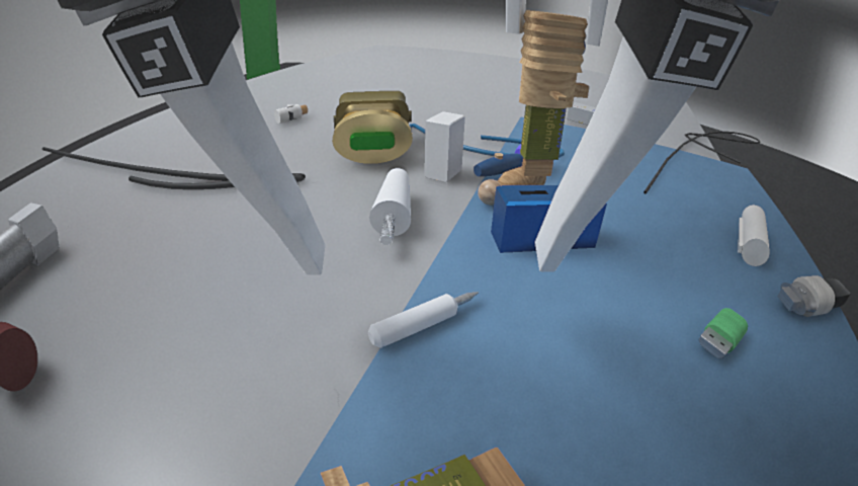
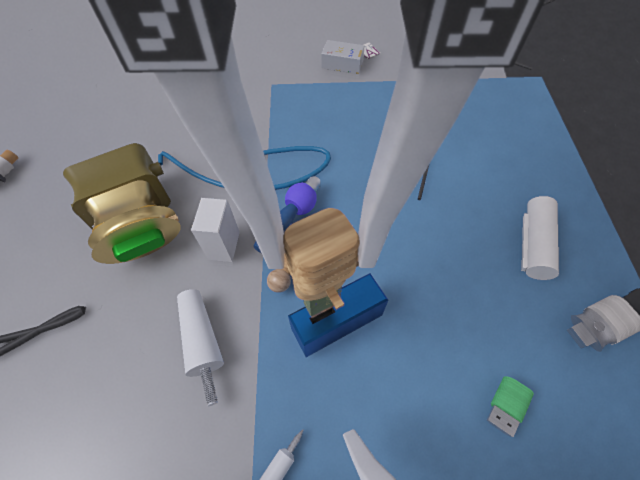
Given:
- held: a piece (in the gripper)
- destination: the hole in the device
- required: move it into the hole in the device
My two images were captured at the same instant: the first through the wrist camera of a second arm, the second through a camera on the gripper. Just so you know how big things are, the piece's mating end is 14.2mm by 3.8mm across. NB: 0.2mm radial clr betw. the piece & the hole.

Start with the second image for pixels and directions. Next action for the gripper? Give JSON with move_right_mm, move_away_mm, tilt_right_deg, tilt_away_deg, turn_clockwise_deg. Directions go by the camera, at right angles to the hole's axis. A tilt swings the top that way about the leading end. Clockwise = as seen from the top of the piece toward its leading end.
{"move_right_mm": 0.1, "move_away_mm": -0.1, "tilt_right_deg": 0, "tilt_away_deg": 0, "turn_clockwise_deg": 0}
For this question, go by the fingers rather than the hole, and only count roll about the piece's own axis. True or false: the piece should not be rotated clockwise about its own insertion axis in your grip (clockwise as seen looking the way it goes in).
False
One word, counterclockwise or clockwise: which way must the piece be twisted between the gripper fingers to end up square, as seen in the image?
clockwise
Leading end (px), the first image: (536, 174)
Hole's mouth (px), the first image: (533, 192)
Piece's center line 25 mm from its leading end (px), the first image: (543, 125)
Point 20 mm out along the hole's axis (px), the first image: (539, 155)
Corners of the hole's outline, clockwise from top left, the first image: (518, 190), (545, 190), (548, 194), (521, 194)
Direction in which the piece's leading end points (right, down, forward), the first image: [-0.02, 0.83, 0.56]
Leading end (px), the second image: (322, 308)
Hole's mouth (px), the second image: (322, 315)
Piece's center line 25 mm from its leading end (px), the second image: (321, 291)
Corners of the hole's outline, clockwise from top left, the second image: (308, 317), (332, 305), (335, 312), (312, 324)
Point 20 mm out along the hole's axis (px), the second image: (322, 302)
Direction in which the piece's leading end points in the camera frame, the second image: [0.01, 0.50, 0.87]
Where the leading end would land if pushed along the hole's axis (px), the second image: (322, 314)
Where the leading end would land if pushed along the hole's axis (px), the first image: (533, 192)
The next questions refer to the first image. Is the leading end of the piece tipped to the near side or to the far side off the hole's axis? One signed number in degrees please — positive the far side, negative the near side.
0
